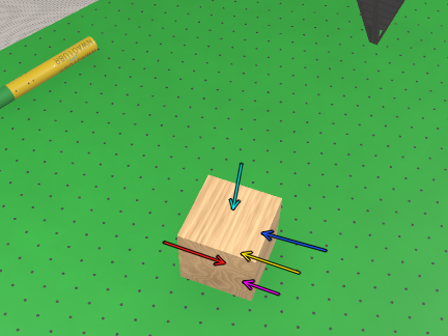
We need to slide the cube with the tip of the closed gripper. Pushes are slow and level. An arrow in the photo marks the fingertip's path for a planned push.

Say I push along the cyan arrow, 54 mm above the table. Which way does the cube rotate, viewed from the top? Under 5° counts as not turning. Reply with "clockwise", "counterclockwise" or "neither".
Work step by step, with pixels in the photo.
The push goes from [241, 164] to [233, 208].
In the photo, it goes mostly down.
The center of mass is at [230, 238]. Projected to the push's height, it's at [230, 221].
The push's line passes through the center of mass.
Pushing down, through the center of mass, slides it with almost no turn.
Answer: neither
